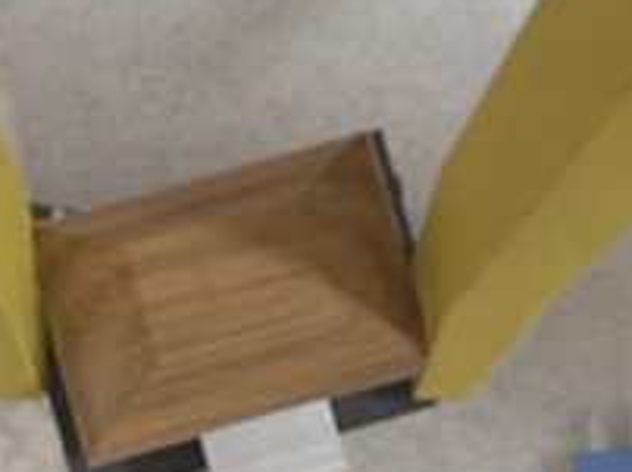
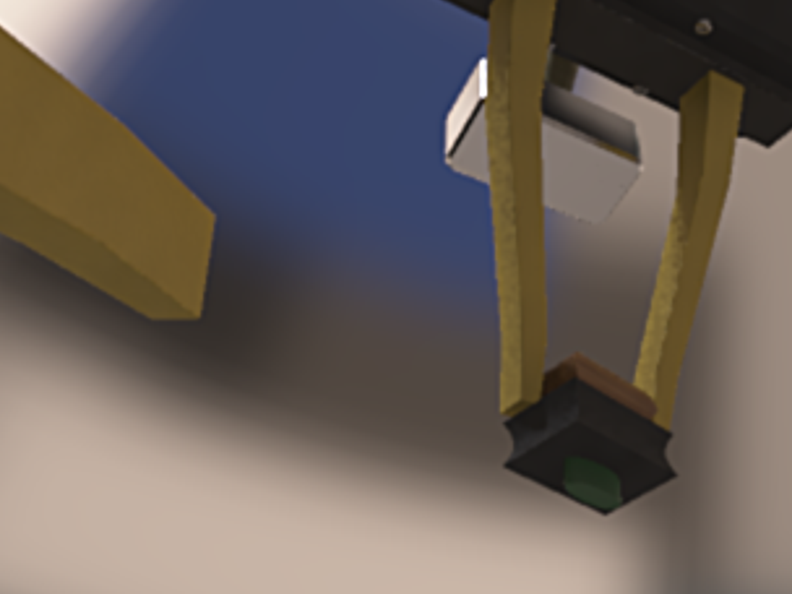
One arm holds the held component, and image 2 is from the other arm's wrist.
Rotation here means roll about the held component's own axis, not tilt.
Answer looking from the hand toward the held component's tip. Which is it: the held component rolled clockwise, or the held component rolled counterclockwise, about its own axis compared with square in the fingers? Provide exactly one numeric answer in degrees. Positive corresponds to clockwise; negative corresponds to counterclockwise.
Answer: -16
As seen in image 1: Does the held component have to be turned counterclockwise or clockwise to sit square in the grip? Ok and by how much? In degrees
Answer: Clockwise, 16 deg
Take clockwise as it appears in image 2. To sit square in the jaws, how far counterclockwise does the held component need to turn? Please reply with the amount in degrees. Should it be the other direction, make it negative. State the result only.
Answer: +16
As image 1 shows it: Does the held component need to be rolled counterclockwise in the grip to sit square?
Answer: No
